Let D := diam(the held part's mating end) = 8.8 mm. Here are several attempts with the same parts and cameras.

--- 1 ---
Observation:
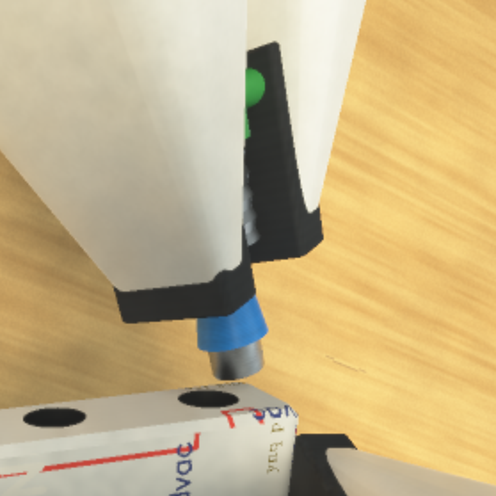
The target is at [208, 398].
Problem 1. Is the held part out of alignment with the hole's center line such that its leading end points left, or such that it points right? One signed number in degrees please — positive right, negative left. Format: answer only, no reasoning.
14
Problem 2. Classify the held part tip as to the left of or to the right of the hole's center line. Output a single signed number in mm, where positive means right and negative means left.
4.7
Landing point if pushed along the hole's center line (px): [237, 388]

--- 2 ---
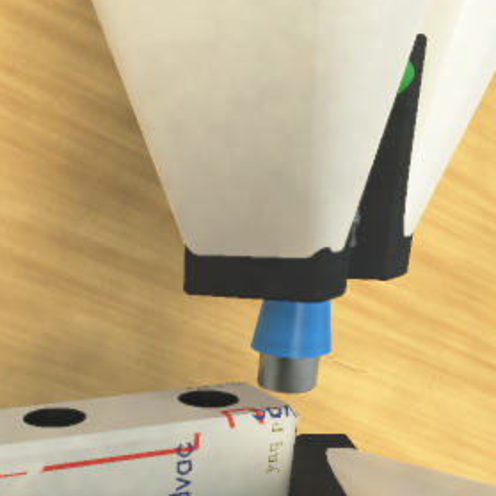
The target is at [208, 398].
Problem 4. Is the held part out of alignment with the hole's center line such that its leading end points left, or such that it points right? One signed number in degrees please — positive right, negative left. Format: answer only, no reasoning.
-1
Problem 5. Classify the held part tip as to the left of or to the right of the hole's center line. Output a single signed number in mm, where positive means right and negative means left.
11.9
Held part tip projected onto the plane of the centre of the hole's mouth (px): [283, 411]

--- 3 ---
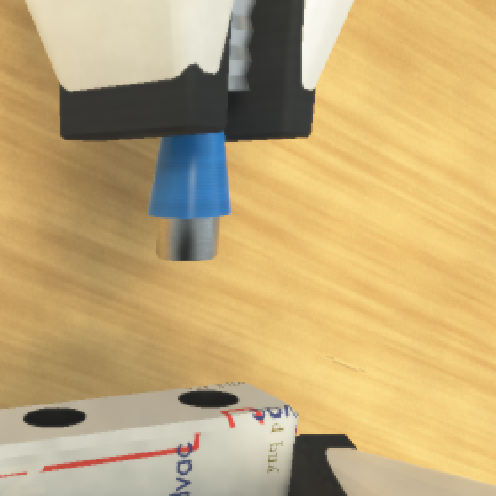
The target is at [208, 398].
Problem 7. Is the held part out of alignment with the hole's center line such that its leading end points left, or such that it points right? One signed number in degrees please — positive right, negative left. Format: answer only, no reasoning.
0
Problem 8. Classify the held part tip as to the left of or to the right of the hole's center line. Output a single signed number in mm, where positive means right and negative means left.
-4.3
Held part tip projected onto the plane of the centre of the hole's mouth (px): [180, 410]

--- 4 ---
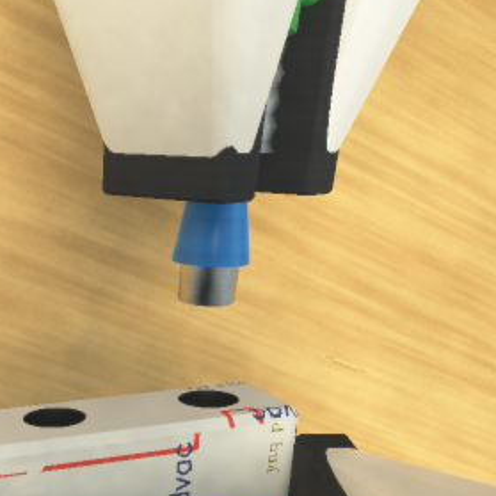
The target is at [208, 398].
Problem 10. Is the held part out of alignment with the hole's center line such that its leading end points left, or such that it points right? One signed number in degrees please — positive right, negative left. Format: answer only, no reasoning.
-3
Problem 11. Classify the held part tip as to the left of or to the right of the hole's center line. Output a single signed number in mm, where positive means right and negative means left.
-1.1
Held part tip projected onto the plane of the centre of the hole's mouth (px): [201, 401]

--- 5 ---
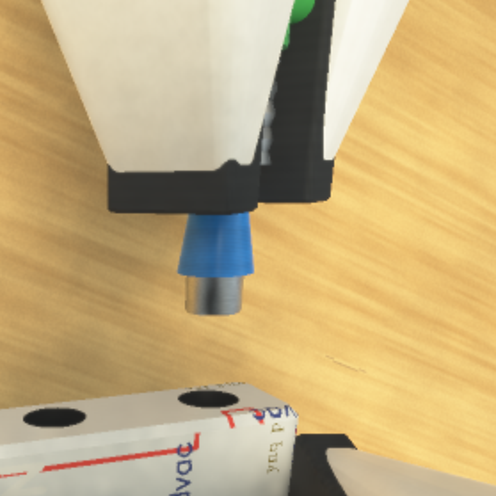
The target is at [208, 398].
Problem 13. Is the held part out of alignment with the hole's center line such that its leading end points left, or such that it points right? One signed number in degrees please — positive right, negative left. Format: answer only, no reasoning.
0
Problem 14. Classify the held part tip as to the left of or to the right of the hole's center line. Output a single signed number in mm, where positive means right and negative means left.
0.0
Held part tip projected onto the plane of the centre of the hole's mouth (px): [208, 398]

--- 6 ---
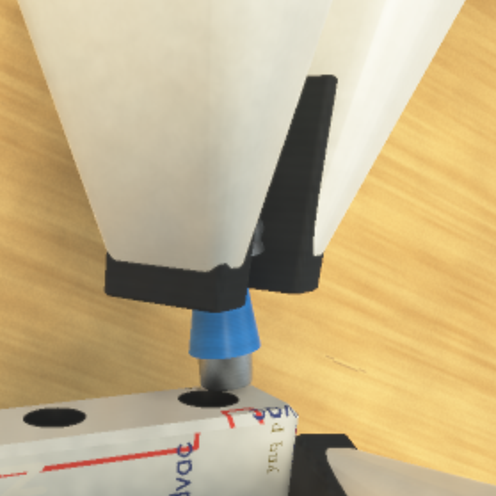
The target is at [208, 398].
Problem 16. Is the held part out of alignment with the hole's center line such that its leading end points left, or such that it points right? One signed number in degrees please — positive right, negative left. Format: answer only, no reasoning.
7
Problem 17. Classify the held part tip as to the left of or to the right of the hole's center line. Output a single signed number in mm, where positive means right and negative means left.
2.9
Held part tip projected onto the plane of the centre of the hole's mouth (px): [226, 392]

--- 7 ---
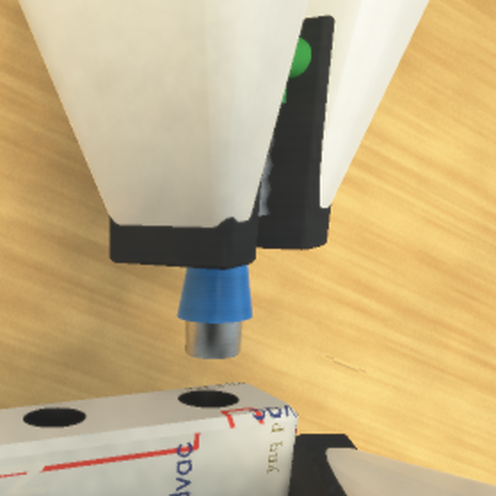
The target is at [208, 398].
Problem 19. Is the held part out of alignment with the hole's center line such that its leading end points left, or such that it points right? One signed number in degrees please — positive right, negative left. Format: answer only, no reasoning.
0
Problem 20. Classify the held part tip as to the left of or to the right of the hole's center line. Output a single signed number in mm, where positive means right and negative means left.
0.3
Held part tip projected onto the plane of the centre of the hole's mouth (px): [210, 399]

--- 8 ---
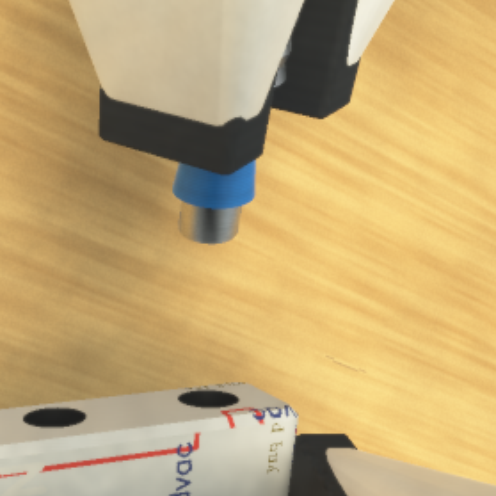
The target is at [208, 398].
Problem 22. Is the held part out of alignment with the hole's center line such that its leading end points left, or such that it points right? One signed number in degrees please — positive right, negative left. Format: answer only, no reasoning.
-5
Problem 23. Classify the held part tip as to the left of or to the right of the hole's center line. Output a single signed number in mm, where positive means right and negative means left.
-1.4
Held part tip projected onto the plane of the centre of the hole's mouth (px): [199, 402]
